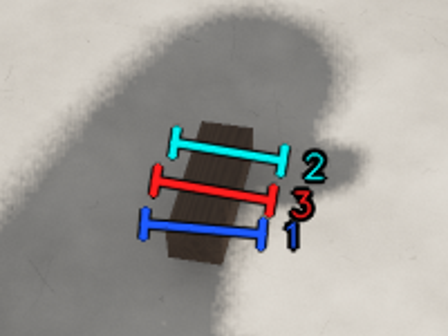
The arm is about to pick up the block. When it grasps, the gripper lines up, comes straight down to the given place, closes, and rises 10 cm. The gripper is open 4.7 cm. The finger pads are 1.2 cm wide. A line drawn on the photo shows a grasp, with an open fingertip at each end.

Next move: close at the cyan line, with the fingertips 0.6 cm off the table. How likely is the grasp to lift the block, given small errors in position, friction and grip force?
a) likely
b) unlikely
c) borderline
a
